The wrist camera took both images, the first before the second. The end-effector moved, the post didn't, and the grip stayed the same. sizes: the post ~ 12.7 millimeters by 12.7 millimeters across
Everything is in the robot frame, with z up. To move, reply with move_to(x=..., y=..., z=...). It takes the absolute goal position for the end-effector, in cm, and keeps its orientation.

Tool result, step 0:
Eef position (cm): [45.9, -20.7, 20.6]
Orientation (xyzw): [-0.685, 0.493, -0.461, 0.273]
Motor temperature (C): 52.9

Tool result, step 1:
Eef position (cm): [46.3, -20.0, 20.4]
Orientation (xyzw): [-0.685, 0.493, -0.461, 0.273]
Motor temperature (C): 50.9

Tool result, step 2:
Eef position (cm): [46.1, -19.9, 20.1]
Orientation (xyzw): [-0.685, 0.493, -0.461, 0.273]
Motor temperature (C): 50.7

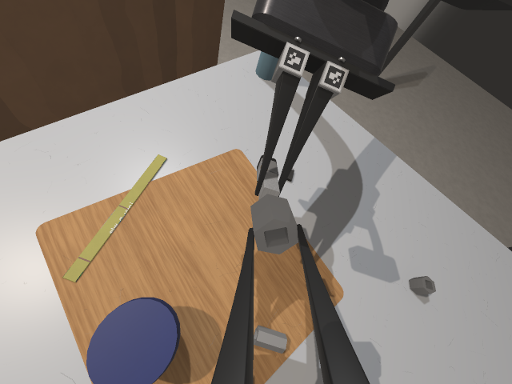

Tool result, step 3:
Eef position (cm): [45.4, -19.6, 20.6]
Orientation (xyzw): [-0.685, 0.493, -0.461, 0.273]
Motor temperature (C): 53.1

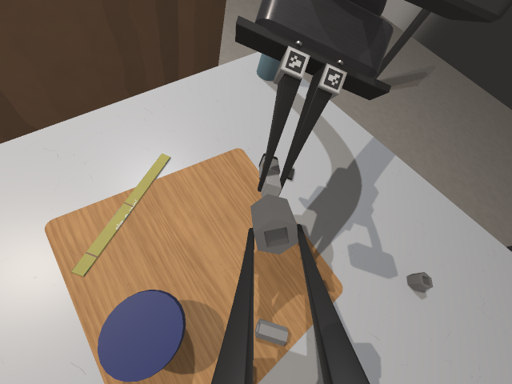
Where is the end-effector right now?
[45.4, -19.6, 20.6]

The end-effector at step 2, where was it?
[46.1, -19.9, 20.1]

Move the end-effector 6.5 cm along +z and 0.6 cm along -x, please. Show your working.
Now at [45.4, -19.6, 20.6]
Move by [-0.6, 0.0, 6.5]
x: 45.4 - 0.6 = 44.8
y: -19.6 + 0.0 = -19.6
z: 20.6 + 6.5 = 27.1
=> move_to(x=44.8, y=-19.6, z=27.1)

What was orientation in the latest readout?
[-0.685, 0.493, -0.461, 0.273]
